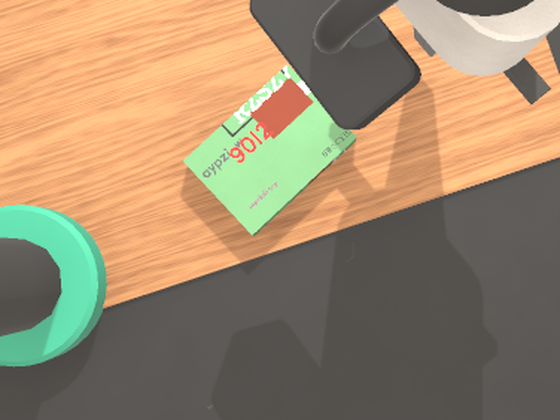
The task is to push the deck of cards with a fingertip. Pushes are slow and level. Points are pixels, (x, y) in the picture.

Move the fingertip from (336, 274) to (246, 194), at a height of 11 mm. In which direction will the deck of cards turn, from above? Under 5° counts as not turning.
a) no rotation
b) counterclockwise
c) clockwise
c
